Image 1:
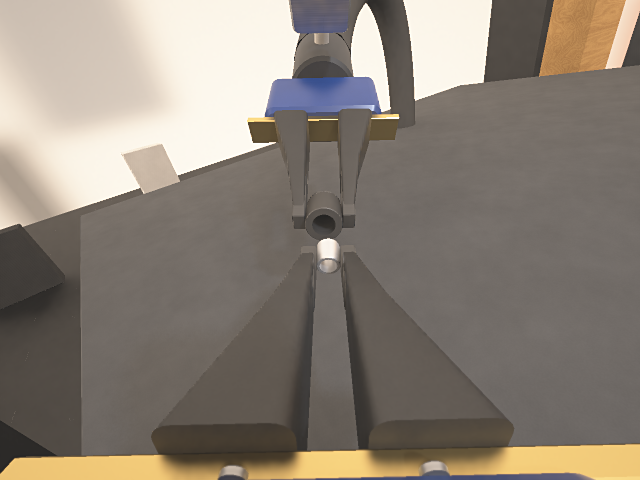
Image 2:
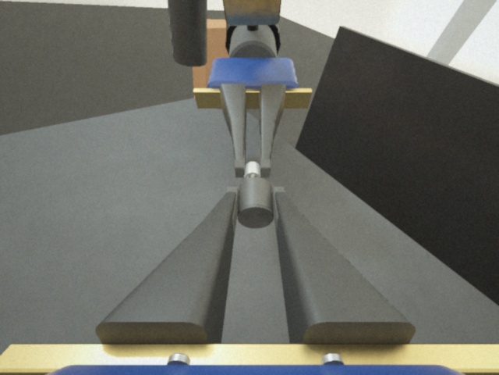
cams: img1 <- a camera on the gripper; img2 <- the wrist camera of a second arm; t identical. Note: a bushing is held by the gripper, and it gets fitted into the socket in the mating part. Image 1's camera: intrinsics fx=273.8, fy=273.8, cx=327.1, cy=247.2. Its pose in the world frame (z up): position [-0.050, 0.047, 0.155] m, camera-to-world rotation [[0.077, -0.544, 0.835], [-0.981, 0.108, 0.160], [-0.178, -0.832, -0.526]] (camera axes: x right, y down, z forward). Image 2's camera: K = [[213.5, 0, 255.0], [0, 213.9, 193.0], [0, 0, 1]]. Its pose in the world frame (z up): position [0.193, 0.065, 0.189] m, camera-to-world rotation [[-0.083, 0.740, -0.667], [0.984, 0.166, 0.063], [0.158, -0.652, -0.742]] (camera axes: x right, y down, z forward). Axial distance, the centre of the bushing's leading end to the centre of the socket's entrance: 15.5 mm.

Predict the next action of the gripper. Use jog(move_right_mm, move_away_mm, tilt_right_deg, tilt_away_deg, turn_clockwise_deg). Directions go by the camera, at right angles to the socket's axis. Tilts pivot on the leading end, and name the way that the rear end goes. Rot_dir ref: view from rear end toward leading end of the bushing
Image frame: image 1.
jog(-2.3, -5.4, 0, -6, 0)

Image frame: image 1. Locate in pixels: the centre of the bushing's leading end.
(328, 247)

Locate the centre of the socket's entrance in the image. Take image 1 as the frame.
(323, 225)

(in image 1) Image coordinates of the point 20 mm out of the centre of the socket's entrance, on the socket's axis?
(323, 243)

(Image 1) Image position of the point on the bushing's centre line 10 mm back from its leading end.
(328, 259)

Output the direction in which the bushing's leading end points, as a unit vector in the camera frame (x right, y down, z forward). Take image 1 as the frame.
[-0.01, -0.64, 0.77]

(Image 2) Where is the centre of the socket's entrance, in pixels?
(255, 188)

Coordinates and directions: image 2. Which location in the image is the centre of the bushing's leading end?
(252, 179)

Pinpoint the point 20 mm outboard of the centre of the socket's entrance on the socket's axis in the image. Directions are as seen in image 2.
(255, 169)

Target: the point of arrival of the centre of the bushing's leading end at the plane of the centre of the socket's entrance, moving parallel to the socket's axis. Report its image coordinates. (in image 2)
(252, 194)

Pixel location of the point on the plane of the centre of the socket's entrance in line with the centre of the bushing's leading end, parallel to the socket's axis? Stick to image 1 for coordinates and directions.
(327, 233)
